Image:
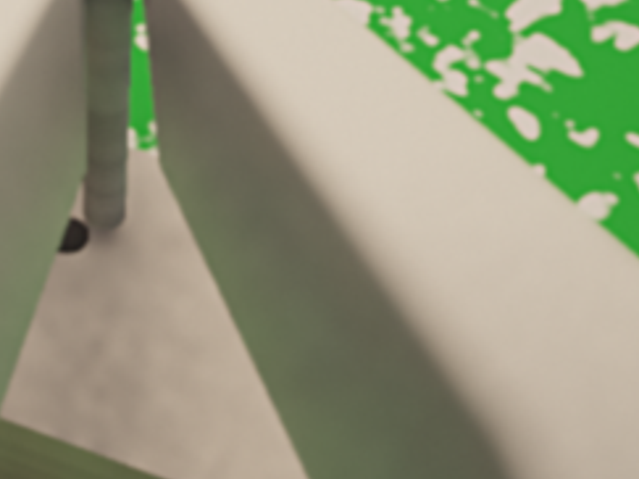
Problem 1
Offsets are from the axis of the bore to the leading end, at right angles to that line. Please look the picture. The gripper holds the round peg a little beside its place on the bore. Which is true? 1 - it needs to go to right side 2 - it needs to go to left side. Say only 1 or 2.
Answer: 2

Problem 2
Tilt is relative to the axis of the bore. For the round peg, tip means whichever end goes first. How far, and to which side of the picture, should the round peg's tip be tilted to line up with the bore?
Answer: 3° to the right

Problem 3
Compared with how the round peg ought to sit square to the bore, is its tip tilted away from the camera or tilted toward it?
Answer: Toward it
